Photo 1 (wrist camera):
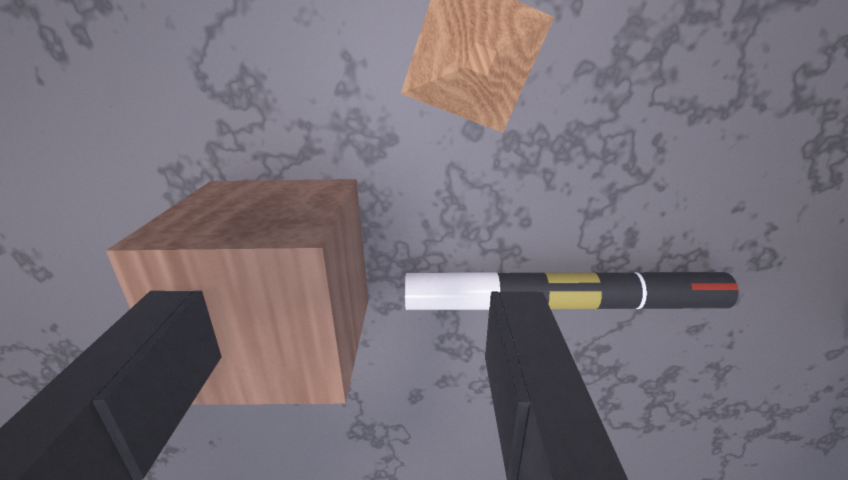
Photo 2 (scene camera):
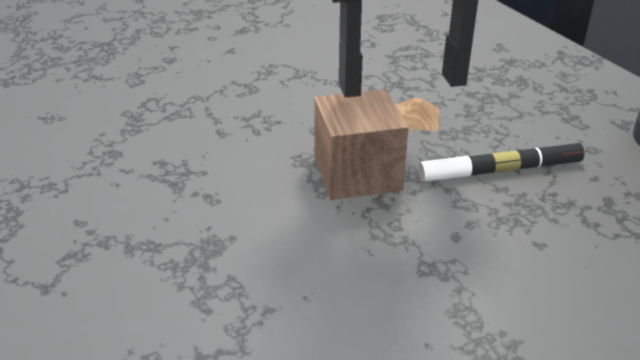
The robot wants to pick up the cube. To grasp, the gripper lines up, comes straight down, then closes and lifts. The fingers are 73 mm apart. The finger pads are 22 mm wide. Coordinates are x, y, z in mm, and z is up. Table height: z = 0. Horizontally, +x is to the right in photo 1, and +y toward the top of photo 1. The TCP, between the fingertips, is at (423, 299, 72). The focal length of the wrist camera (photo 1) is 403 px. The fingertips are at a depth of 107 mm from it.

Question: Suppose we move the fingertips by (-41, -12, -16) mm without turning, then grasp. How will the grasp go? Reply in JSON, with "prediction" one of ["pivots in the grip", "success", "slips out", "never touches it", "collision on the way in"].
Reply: {"prediction": "success"}

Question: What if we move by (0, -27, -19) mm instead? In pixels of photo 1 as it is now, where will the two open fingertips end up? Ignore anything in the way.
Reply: (258, 353) and (474, 354)

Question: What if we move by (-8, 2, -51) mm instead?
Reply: (256, 234) and (449, 234)

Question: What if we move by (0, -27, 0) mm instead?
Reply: (234, 397) and (480, 399)

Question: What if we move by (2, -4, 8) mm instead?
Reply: (212, 357) and (500, 358)

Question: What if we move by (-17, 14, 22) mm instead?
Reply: (62, 341) and (423, 342)
